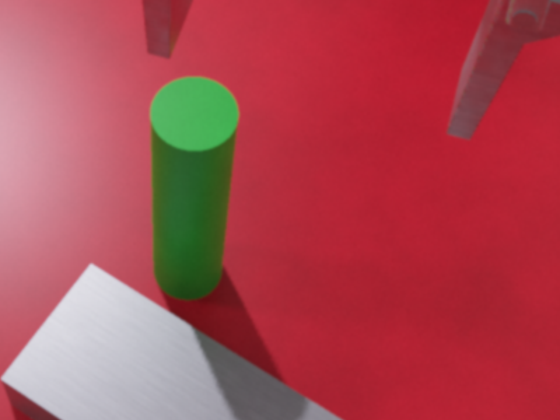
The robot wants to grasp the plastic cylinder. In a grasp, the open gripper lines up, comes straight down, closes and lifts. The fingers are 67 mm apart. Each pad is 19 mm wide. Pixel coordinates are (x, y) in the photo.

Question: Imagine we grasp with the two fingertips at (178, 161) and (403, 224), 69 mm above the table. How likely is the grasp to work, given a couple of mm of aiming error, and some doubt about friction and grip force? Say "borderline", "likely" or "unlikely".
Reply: unlikely
